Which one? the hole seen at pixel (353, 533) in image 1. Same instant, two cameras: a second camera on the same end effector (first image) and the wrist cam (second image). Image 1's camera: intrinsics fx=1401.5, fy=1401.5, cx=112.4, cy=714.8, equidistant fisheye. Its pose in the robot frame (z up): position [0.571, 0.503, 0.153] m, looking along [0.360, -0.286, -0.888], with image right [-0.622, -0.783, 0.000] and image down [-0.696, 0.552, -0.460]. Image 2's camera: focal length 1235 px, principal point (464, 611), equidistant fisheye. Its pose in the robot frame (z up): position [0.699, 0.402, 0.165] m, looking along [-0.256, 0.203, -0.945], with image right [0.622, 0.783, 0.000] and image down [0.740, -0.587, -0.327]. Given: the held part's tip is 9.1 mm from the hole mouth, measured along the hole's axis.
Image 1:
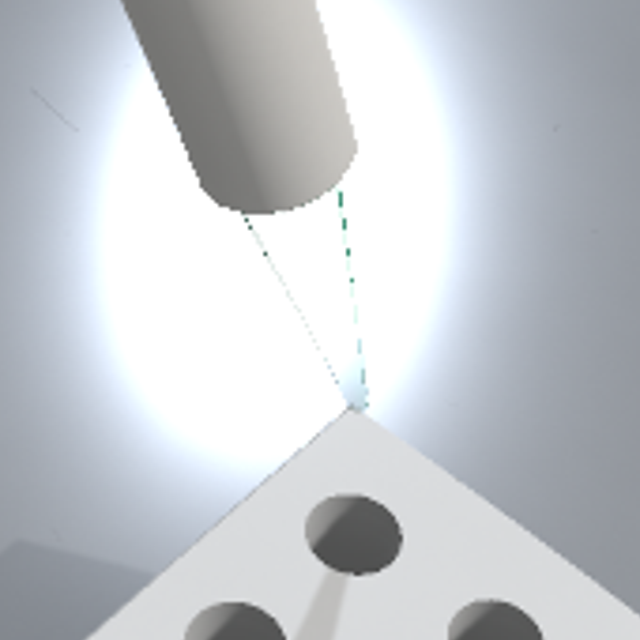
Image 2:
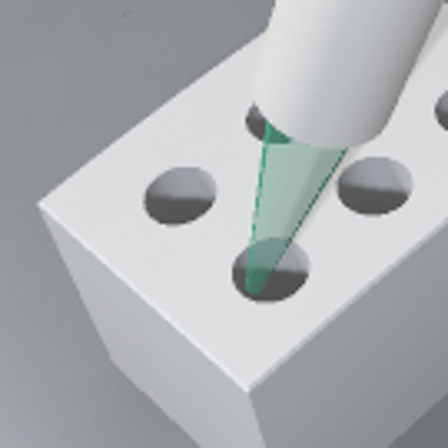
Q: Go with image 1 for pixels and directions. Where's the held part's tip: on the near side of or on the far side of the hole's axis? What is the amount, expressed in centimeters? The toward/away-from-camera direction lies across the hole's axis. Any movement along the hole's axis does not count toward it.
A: 0.84 cm to the far side
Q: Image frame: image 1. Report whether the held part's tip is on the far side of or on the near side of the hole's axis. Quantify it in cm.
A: 0.84 cm to the far side
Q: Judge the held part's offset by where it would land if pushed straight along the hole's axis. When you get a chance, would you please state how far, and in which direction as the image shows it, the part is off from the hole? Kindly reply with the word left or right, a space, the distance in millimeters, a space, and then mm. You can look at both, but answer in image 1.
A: left 2.4 mm
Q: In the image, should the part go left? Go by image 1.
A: No
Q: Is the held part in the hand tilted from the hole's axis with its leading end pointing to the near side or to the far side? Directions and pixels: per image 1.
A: far side
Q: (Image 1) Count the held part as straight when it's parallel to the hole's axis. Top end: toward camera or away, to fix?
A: away
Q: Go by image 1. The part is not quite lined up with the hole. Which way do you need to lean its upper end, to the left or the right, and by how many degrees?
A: To the right, 18°
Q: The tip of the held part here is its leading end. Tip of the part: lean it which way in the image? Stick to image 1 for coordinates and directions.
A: Left
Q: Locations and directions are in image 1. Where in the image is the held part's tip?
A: (358, 405)
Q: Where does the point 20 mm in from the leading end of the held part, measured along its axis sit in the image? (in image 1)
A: (312, 263)
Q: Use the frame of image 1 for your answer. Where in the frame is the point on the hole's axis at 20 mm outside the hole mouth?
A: (386, 401)
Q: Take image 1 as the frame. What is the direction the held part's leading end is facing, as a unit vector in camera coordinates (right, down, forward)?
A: [0.33, 0.43, 0.84]
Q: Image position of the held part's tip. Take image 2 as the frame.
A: (253, 287)
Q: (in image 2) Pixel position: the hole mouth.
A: (270, 269)
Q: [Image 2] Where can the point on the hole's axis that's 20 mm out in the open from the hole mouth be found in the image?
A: (246, 165)
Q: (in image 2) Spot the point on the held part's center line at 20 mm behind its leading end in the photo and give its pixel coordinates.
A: (292, 177)
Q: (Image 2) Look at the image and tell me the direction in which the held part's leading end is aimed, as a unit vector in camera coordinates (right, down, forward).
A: [-0.33, 0.32, 0.89]
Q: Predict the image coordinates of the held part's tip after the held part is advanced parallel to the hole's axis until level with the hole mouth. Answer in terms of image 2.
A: (265, 330)
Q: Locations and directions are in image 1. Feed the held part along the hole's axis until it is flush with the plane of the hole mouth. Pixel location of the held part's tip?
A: (345, 463)
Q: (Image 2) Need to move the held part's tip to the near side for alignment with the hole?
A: no
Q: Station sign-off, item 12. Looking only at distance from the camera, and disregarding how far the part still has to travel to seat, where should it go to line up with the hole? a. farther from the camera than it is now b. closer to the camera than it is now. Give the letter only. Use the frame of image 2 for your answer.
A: a
